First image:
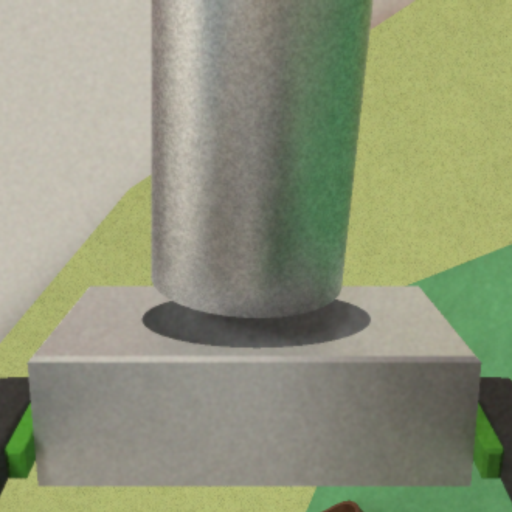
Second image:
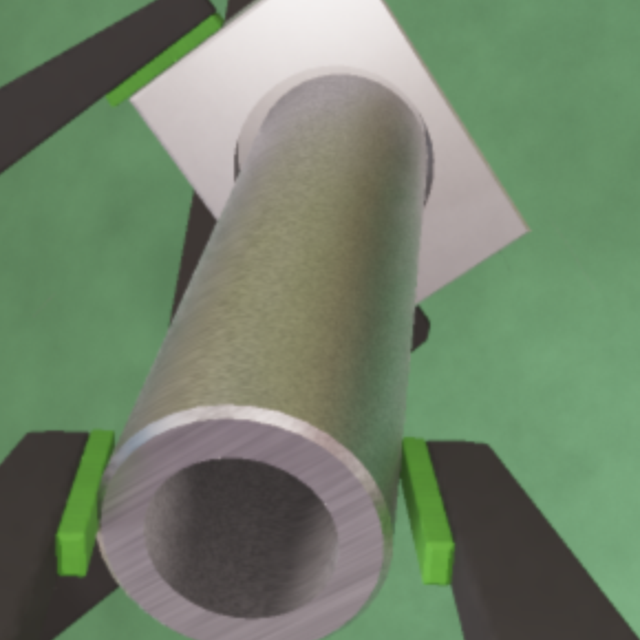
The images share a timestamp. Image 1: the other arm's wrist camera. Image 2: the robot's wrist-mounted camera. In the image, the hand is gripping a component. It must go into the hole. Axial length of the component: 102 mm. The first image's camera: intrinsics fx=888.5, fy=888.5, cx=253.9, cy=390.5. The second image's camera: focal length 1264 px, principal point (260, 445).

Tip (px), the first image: (246, 278)
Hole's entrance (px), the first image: (256, 316)
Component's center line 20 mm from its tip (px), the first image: (254, 136)
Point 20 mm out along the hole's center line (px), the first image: (256, 171)
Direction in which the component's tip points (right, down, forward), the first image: [-0.05, 0.87, 0.48]
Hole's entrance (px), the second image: (333, 169)
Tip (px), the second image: (340, 160)
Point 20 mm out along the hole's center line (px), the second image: (336, 196)
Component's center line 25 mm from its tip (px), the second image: (324, 220)
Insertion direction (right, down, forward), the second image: [0.03, -0.40, 0.92]
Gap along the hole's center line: 5.0 mm
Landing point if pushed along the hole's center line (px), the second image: (339, 154)
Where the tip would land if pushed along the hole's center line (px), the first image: (246, 312)

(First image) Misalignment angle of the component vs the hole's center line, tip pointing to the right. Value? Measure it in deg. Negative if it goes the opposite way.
-3

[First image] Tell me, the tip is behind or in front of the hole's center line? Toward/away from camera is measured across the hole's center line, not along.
Behind

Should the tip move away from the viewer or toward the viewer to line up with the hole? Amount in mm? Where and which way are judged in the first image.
2.2 mm toward

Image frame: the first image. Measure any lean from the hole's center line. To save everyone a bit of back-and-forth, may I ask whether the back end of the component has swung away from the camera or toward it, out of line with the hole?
Toward

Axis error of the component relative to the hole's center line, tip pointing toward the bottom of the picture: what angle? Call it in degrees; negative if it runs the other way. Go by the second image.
-8

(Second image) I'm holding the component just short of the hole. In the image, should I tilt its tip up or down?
Down
